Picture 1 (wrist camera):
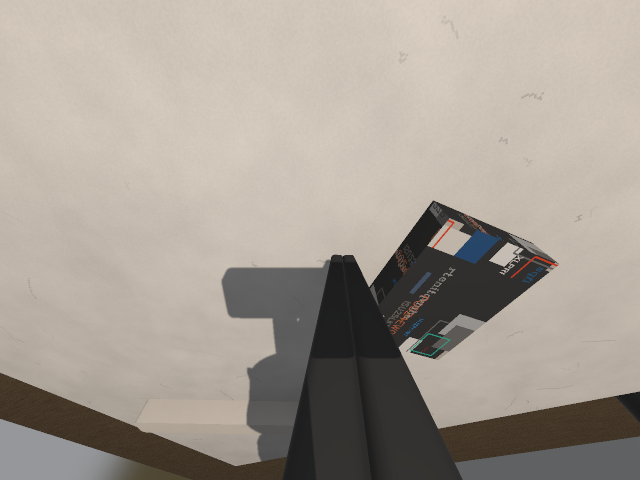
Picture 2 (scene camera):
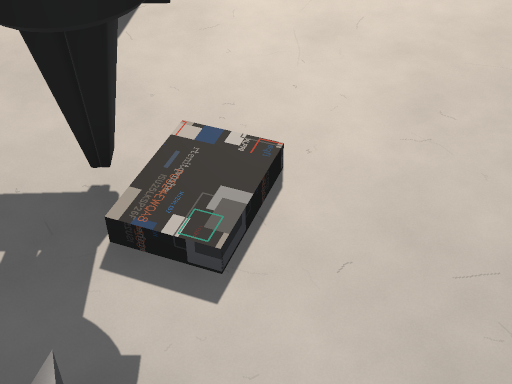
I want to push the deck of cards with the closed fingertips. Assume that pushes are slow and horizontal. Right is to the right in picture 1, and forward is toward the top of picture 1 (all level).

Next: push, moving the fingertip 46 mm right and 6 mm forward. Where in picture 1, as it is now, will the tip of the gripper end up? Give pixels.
[445, 257]

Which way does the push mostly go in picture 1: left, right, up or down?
right

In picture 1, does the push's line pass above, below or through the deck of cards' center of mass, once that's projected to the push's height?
Above it

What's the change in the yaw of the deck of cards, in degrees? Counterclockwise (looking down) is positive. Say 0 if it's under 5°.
-25
